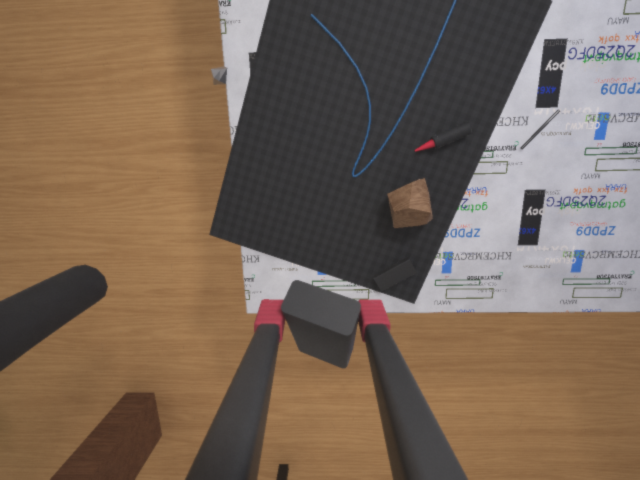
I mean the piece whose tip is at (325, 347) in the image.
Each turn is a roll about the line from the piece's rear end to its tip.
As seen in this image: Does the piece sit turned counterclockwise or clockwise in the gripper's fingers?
Clockwise
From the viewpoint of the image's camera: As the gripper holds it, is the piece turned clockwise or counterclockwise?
Clockwise
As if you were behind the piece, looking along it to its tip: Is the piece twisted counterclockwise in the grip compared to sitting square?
No
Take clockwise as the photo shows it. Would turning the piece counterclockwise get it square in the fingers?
Yes
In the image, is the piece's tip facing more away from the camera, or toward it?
Away
